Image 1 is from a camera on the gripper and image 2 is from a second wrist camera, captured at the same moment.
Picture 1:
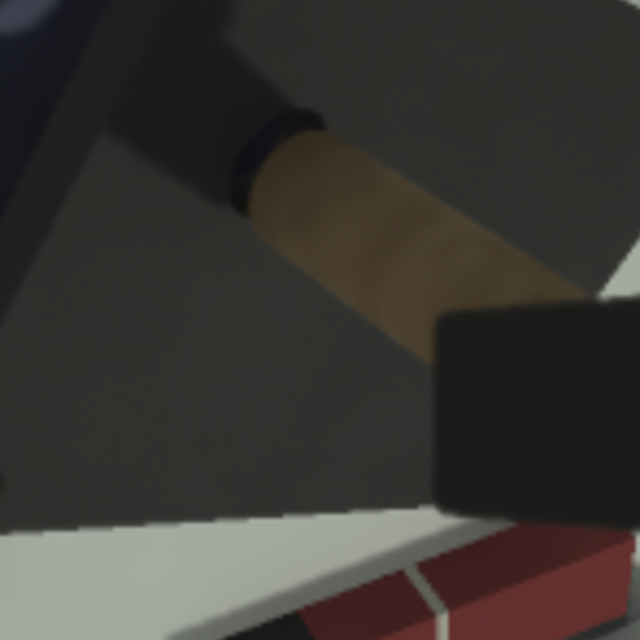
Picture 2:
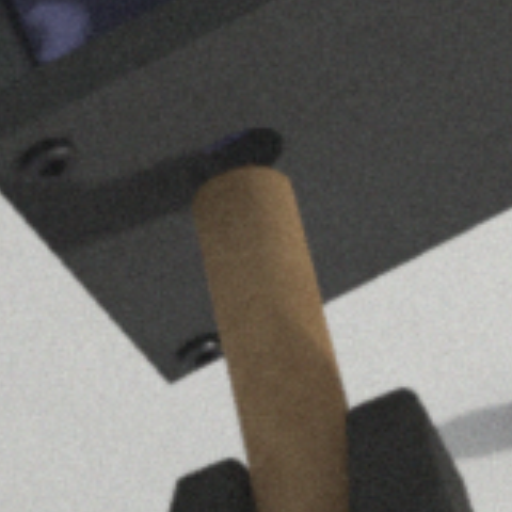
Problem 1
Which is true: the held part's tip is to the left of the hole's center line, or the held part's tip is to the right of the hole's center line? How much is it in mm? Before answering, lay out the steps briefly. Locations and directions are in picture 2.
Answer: Tip at x=239, y=189, hole at x=236, y=160
Gap along the axis ≈ 2.8 mm
Pushed straight in, it lands at x=228, y=165
Its miss has a component of 9.2 px left
Scale that way ≈ 10.48 px/mm
Offset = 9.2 / 10.48 = 0.9 mm
Answer: 0.9 mm left

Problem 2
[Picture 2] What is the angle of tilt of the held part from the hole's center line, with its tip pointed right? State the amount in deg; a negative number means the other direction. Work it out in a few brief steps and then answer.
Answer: Tip at x=239, y=189
30 mm back along its center line: x=307, y=471
If it were straight, that would be at x=370, y=463
The difference has a component of 59.6 px left
At about 11.75 px/mm, that's 59.6 / 11.75 = 5.1 mm
Its rear end leans asin(5.1 / 30) = 10° that way, so its tip points right
Answer: 10

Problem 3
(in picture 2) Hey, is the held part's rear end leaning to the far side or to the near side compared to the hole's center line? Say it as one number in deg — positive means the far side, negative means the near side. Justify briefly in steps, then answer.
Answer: If it were straight, the held part would be seen about 61° from end-on
It's seen about 55° from end-on
Its rear end leans 61 - 55 = 6° to the near side, so its tip points to the far side
Answer: -6

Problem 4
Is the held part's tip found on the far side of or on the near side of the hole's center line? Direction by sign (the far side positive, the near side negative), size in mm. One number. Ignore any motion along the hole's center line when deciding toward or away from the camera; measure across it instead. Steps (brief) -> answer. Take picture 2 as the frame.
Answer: Picture 2: tip at x=239, y=189, hole at x=236, y=160
Picture 1: tip at x=293, y=183, hole at x=277, y=164
Let g be the gap along the axis, d the offset away from picture 2's camera, and s the offset to the right in picture 2
s ≈ -0.9 mm
In picture 2 it looks 2.6 mm out along the axis: 0.87 g + 0.5 d = 2.6
In picture 1 it looks 0.4 mm across the axis (down is positive): 0.97 d - 0.24 s = 0.4
Solving: g = 2.9 mm, d = 0.2 mm
Answer: 0.2
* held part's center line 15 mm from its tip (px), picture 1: x=417, y=269
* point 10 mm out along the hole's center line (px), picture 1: x=361, y=234
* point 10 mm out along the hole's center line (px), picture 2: x=276, y=245
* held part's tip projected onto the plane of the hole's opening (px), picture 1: x=270, y=164

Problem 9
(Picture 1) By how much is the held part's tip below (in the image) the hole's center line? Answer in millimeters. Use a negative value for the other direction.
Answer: 0.4
